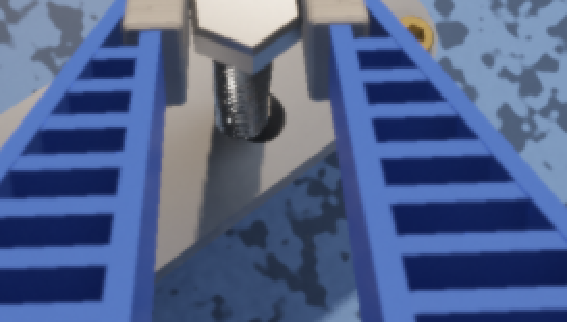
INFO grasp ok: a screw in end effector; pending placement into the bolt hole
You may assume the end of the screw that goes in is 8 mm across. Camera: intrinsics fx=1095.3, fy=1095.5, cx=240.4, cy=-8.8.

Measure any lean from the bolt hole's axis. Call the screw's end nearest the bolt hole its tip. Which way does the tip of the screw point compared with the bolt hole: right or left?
Right

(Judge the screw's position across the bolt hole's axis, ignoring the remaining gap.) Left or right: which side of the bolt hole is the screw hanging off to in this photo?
left

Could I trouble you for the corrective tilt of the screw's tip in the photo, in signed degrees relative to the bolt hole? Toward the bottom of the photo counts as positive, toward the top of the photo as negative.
-4°
